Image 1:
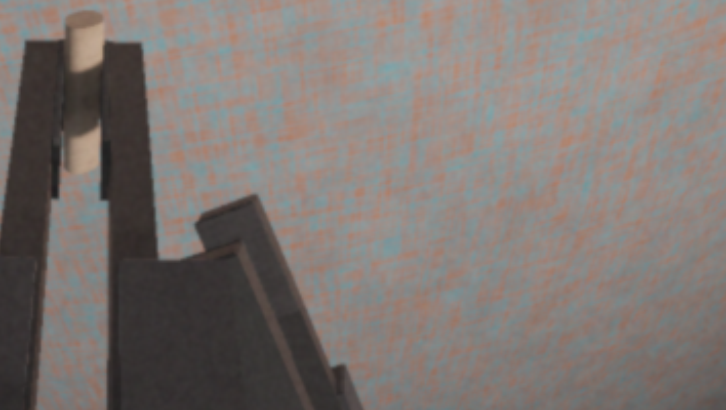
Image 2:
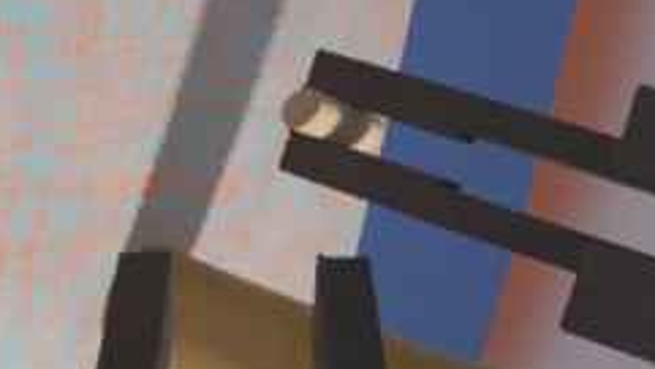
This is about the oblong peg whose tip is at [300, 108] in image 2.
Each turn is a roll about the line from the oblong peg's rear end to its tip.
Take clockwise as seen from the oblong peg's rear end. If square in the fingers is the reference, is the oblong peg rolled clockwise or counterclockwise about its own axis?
Counterclockwise
